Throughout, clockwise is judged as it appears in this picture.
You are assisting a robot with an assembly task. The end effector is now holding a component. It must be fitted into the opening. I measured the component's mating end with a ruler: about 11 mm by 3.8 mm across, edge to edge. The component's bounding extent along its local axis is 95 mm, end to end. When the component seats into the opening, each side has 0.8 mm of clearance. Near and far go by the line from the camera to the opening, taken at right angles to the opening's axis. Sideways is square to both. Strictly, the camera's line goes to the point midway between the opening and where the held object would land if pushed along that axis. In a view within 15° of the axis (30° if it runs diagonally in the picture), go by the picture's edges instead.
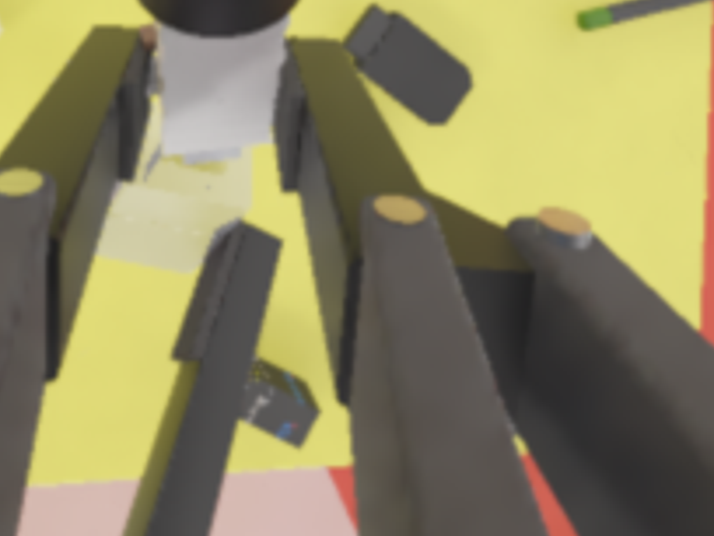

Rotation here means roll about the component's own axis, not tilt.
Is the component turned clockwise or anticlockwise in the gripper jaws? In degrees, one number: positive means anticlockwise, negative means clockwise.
11
